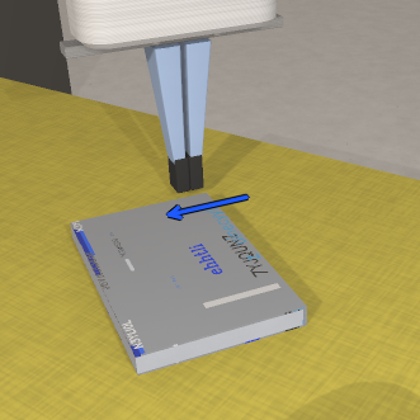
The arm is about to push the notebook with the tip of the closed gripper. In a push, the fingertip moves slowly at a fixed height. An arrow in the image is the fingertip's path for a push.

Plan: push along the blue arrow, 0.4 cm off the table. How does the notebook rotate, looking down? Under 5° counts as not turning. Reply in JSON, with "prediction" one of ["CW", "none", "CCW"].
{"prediction": "CCW"}
